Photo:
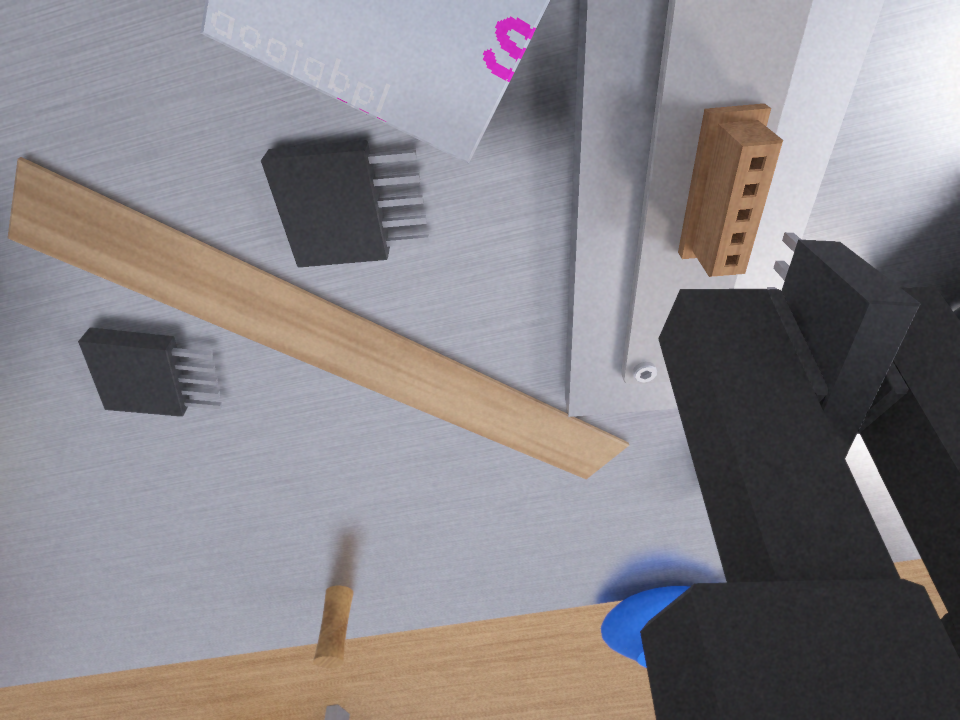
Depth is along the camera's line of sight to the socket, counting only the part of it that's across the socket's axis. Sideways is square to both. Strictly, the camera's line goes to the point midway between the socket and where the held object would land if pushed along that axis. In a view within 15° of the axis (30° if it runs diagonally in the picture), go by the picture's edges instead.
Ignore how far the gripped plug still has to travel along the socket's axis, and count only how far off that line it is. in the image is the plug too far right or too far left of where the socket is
too far left

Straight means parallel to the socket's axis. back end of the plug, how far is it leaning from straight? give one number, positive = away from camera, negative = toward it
-13°

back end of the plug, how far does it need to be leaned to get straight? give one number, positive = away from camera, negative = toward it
+13°

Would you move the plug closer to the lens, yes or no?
Yes

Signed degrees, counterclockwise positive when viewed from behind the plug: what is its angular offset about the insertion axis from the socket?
-5

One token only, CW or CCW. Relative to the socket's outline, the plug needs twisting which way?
CCW
